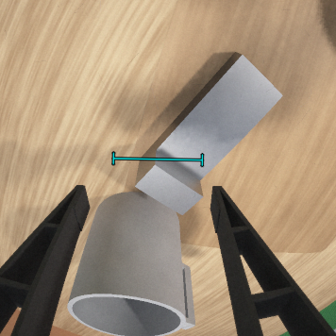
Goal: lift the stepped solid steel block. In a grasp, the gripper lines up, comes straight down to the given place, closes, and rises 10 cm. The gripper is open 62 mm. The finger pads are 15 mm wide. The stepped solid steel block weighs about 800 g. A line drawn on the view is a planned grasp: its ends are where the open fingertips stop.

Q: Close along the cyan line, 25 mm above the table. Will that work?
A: No.
